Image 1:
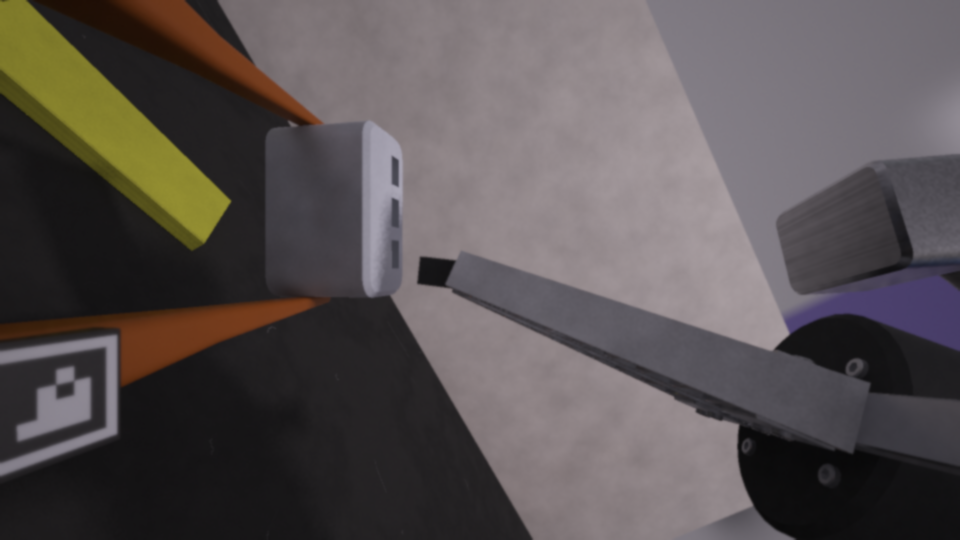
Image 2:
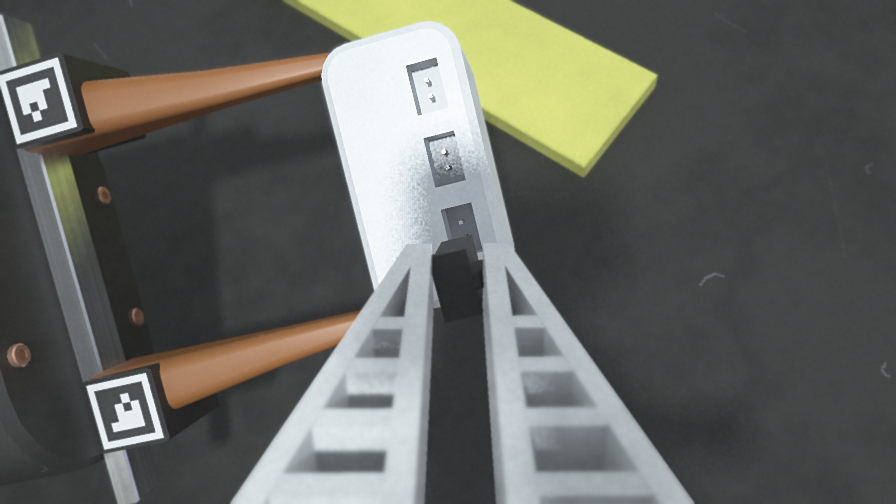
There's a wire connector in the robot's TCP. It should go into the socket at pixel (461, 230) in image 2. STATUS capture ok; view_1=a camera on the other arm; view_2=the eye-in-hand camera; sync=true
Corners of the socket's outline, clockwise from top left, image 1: x=391, y=239, x=398, y=240, x=398, y=268, x=391, y=268
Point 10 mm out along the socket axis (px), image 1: x=424, y=254
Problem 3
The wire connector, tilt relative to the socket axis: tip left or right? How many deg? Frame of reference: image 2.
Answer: Left, 1°
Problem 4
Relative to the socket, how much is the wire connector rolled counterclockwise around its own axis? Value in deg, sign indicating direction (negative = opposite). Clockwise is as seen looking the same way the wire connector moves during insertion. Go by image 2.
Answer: 0
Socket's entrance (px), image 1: x=395, y=254
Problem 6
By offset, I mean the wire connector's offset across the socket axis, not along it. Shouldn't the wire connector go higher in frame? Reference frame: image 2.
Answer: Yes
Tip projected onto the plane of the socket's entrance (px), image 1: x=395, y=270
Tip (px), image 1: x=421, y=270
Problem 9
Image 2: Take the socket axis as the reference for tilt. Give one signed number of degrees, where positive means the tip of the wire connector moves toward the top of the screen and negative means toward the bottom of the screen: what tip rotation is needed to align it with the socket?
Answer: -7
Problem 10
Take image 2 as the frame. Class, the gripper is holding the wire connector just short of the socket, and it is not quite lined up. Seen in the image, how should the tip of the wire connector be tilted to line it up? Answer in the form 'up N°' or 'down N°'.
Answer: down 7°
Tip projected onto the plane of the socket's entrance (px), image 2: x=467, y=257
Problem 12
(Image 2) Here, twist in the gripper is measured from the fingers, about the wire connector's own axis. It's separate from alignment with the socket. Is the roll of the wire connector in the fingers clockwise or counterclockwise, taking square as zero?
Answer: Counterclockwise
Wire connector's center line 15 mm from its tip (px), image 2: x=455, y=283
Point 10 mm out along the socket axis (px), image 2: x=456, y=234
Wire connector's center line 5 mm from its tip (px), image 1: x=435, y=271
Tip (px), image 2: x=463, y=262
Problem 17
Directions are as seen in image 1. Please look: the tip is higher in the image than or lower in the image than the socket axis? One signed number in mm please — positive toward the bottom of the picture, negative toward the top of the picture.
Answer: 5.1
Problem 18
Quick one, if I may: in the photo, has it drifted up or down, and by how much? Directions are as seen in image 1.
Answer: Down, 5.1 mm
